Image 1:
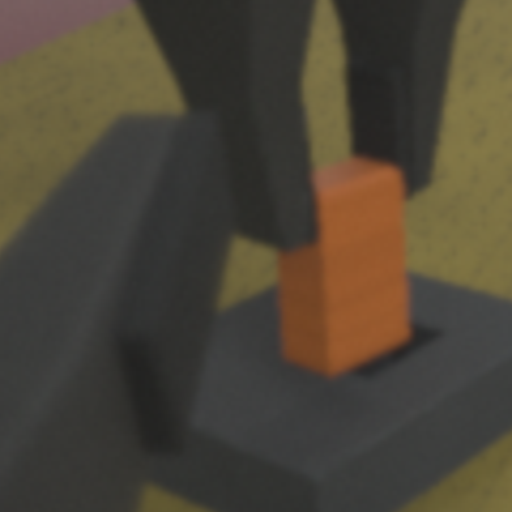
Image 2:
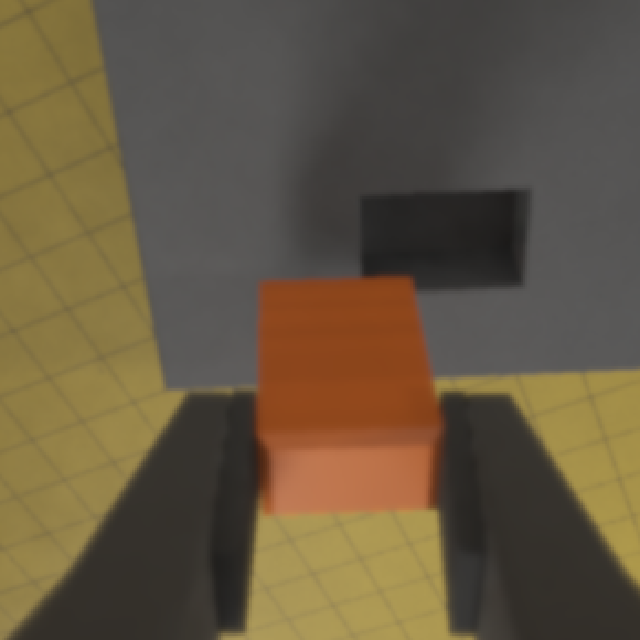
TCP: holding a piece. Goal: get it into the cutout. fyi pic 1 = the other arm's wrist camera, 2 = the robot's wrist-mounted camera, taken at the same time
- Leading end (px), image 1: (347, 354)
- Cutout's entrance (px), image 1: (379, 344)
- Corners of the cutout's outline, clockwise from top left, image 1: (311, 357), (390, 314), (446, 332), (368, 377)
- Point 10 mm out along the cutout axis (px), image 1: (375, 291)
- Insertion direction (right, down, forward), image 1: [0.04, 0.94, 0.33]
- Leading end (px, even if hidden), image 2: (335, 312)
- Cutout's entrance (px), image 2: (444, 243)
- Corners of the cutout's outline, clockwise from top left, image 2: (359, 197), (531, 189), (523, 286), (362, 293)
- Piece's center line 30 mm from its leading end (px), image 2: (350, 477)
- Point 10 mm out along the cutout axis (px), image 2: (452, 286)
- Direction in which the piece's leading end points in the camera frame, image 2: [-0.05, -0.62, 0.78]
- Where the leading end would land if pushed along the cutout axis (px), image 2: (334, 288)
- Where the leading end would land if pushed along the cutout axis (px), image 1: (350, 384)

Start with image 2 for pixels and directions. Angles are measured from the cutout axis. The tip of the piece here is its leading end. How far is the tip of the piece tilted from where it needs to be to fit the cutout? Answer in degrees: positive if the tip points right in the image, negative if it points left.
-2°

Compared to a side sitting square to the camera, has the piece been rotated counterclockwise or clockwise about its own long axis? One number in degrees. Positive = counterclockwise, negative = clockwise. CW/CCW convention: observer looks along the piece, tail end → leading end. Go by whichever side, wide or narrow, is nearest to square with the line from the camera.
-4

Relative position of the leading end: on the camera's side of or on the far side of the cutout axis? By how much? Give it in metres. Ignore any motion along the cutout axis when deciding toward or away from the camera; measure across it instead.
Far side, 0.0046 m

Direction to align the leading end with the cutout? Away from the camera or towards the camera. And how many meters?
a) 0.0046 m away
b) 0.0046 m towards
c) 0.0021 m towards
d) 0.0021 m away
b

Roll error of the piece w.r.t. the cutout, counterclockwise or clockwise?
Clockwise

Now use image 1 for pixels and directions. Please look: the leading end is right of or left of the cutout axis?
Left

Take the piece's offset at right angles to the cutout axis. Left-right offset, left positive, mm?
5.4 mm
